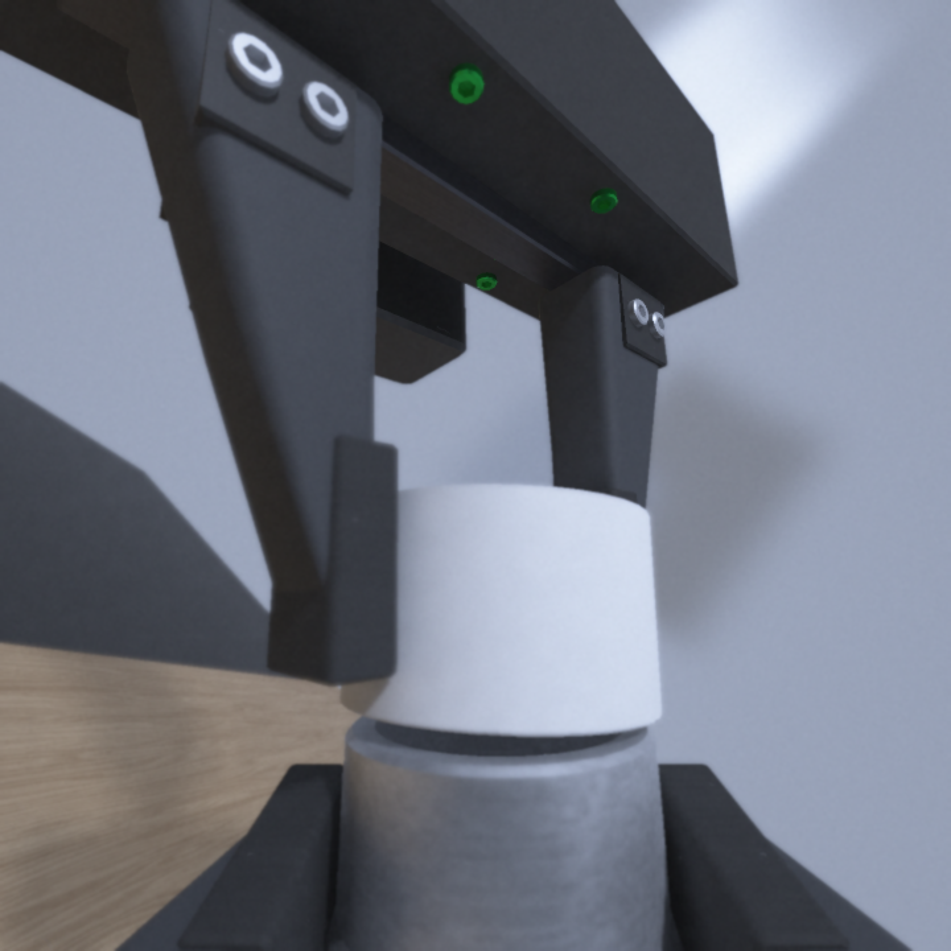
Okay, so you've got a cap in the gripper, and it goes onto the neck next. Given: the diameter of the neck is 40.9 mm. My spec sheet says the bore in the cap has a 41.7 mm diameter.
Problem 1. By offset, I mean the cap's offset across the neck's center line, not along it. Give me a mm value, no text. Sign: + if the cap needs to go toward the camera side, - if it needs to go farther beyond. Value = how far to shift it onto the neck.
3.5
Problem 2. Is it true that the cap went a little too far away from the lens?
Yes
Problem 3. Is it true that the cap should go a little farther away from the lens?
No
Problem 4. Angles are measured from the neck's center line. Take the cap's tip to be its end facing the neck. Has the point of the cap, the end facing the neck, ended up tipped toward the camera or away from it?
Toward the camera
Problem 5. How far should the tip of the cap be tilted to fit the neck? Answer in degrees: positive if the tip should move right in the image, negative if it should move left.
+2°
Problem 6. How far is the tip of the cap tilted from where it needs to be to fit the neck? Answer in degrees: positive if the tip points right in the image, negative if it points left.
-2°
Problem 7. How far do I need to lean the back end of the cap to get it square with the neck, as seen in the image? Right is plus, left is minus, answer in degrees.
-2°
